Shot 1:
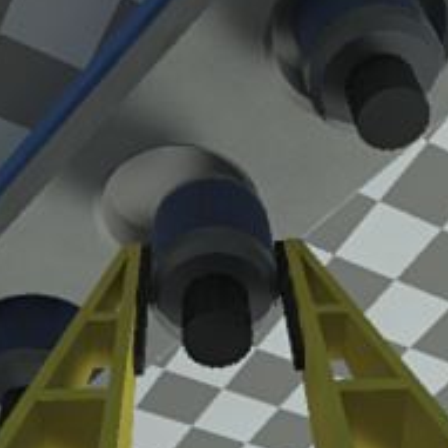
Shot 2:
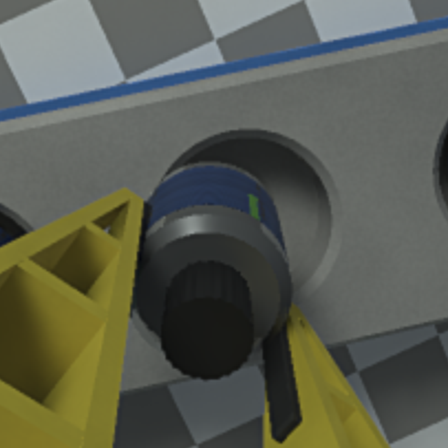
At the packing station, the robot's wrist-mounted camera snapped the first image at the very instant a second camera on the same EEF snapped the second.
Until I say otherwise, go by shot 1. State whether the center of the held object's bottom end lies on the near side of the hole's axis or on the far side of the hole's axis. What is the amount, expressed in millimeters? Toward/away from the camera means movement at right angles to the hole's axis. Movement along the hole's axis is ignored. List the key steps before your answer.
Shot 1: leading end at (210, 220), hole at (176, 213)
Shot 2: leading end at (210, 224), hole at (246, 227)
Let g be the gap along the axis, d the offset away from shot 1's camera, and s the offset to the right in shot 1
s ≈ 7.5 mm
In shot 1 it looks 1.7 mm out along the axis: 0.62 g + 0.78 d - 0.02 s = 1.7
In shot 2 it looks -5.4 mm across the axis (right is positive): 0.93 d - 0.37 s = -5.4
Solving: g = 6.5 mm, d = -2.8 mm
Answer: near side, 2.8 mm

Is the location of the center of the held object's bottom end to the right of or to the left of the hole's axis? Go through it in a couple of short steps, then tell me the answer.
Leading end at (210, 220), hole at (176, 213)
Gap along the axis ≈ 6.6 mm
Pushed straight in, it lands at (209, 202)
Its miss has a component of 33.0 px right
Scale that way ≈ 4.4 px/mm
Offset = 33.0 / 4.4 = 7.5 mm
Answer: right

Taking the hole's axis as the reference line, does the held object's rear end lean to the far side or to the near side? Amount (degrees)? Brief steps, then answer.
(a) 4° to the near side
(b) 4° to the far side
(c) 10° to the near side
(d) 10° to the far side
If it were straight, the held object would be seen about 39° from end-on
It's seen about 29° from end-on
Its rear end leans 39 - 29 = 10° to the near side, so its leading end points to the far side
Answer: c

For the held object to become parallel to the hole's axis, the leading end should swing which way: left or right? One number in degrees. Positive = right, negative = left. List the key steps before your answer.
Leading end at (210, 220)
30 mm back along its center line: (215, 297)
If it were straight, that would be at (217, 319)
The difference has a component of 1.5 px left
At about 5.26 px/mm, that's 1.5 / 5.26 = 0.3 mm
Its rear end leans asin(0.3 / 30) = 1° that way, so its leading end points right
Answer: -1

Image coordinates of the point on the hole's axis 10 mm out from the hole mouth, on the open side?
(177, 242)

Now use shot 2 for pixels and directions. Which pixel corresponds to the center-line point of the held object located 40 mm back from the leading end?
(207, 328)

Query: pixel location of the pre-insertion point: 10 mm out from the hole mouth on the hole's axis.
(254, 239)

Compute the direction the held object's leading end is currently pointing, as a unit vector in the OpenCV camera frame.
[0.01, -0.34, 0.94]

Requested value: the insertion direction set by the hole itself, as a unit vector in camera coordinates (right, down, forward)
[-0.09, -0.19, 0.98]

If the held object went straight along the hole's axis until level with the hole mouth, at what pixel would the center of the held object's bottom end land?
(207, 217)
